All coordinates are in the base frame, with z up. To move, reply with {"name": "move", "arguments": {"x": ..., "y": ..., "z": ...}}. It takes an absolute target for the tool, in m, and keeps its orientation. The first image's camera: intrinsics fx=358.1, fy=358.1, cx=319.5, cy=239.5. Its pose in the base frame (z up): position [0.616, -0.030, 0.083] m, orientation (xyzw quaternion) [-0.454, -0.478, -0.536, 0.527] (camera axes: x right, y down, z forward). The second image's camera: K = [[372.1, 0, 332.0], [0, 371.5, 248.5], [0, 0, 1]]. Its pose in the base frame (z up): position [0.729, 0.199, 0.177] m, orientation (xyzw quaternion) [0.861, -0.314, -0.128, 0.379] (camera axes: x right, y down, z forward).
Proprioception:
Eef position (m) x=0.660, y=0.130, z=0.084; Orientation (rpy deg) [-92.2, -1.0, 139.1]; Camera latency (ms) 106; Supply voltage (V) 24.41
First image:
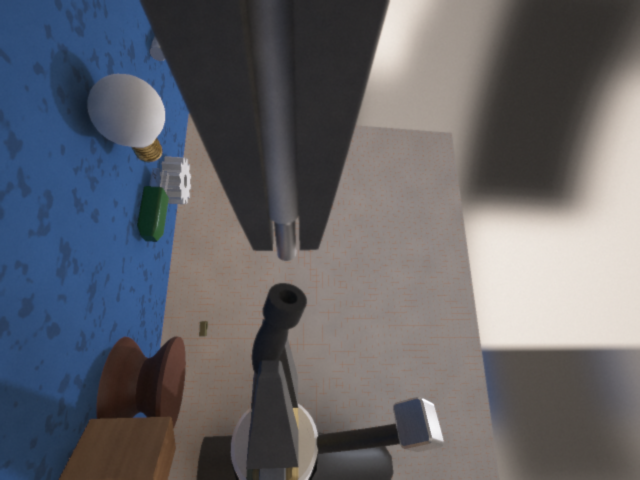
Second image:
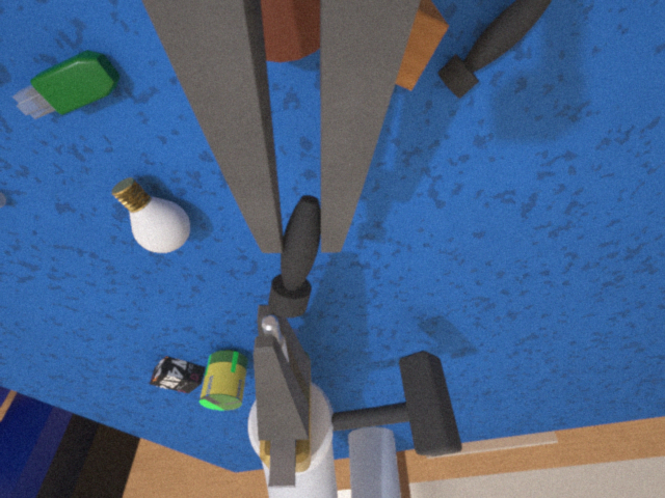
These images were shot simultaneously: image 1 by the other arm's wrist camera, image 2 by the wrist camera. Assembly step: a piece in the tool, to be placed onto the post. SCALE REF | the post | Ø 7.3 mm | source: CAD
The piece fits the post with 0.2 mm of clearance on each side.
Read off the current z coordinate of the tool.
0.084

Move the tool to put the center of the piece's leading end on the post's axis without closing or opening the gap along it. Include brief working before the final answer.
Now at x=0.660, y=0.130, z=0.084
Move by x=-0.007, y=0.006, z=0.000
x: 0.660 - 0.007 = 0.653
y: 0.130 + 0.006 = 0.136
z: 0.084 + 0.000 = 0.084
=> {"name": "move", "arguments": {"x": 0.653, "y": 0.136, "z": 0.084}}
